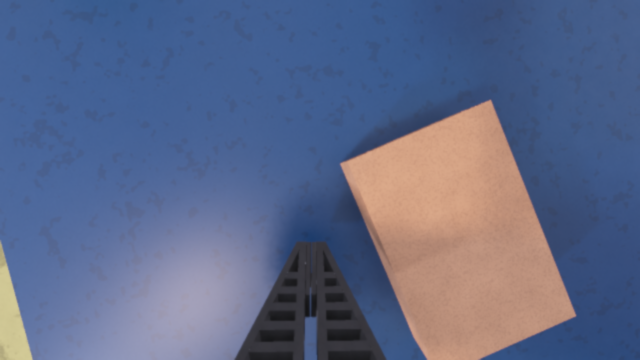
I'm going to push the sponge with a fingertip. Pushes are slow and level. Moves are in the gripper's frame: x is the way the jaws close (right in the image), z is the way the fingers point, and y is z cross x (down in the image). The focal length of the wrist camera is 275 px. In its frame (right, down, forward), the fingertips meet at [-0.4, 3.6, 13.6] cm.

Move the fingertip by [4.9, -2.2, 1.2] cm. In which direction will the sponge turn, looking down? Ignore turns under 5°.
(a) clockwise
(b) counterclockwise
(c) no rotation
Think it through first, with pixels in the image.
The push goes from [311, 253] to [409, 202].
In the image, it goes mostly right.
The center of mass is at [447, 232].
The push's line passes above the center of mass.
Pushing right, above the center of mass, turns it clockwise.
Answer: a

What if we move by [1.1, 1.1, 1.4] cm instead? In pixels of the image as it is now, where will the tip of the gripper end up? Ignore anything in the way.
[331, 248]

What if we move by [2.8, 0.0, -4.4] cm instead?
[388, 343]

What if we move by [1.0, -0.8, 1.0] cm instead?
[331, 227]
